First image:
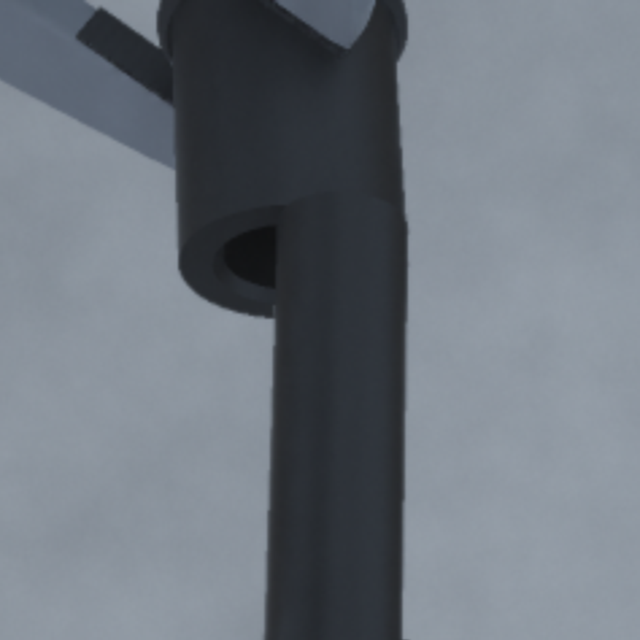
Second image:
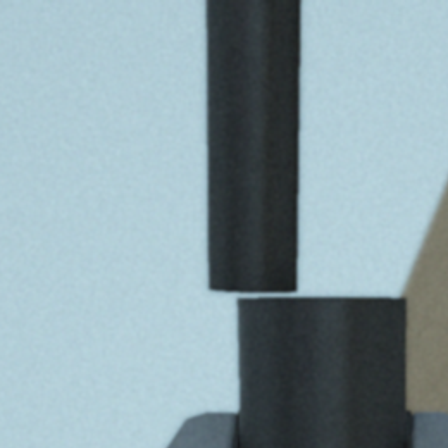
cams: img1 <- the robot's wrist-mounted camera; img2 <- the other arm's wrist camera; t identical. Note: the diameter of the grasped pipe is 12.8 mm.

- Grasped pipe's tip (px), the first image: (343, 226)
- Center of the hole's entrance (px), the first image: (294, 266)
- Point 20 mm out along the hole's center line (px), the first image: (302, 447)
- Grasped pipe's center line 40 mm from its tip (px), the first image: (333, 621)
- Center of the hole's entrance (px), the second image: (322, 296)
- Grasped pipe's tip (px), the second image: (253, 290)
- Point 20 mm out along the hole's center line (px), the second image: (320, 148)
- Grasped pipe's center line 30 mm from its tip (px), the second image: (253, 66)
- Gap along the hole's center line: 0.09 cm
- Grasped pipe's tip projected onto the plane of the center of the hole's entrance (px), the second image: (253, 296)
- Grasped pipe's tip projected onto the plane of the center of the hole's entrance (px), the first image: (342, 218)
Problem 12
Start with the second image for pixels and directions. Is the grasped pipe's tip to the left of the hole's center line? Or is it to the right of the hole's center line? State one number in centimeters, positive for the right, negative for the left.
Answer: -0.97
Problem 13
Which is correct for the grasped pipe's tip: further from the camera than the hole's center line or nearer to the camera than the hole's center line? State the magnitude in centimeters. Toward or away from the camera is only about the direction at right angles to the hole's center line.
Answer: Further, 0.38 cm
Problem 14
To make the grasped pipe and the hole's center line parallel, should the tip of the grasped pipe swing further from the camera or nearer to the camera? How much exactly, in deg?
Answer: Nearer, 4 degrees
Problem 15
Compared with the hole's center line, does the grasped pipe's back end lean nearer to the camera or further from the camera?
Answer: Nearer
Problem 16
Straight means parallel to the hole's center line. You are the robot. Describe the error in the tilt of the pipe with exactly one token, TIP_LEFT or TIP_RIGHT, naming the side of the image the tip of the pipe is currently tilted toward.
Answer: TIP_LEFT
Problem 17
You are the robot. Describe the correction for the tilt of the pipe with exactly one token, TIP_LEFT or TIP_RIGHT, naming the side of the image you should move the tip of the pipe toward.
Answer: TIP_RIGHT
